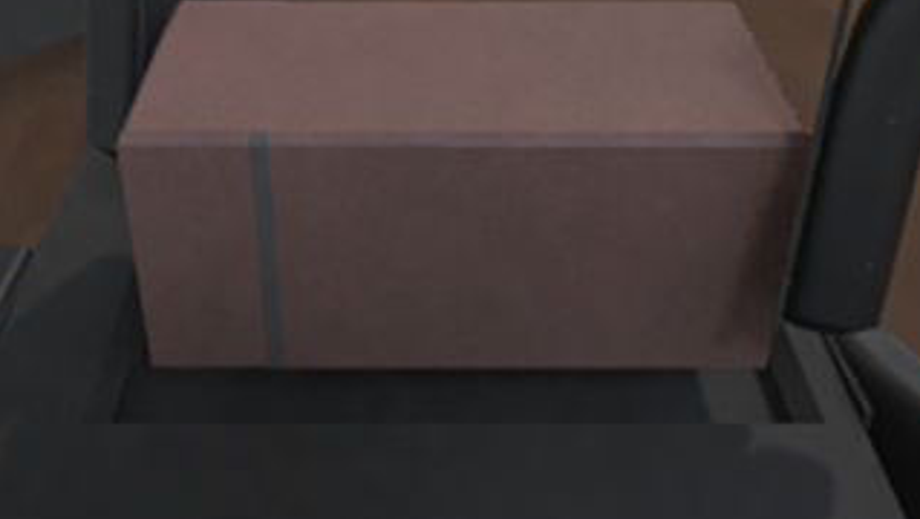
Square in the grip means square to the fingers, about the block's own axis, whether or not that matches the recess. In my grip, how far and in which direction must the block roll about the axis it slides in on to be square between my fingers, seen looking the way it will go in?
23° clockwise
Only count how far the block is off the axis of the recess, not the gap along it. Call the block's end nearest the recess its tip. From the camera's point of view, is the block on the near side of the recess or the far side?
The near side.
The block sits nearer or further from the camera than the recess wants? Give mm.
Nearer, 2.7 mm.
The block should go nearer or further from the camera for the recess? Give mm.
Further, 2.7 mm.
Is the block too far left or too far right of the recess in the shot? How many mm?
Right, 0.6 mm
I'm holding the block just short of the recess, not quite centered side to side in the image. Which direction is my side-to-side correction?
Leftward.
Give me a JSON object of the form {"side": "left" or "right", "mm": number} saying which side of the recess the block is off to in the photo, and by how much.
{"side": "right", "mm": 0.6}
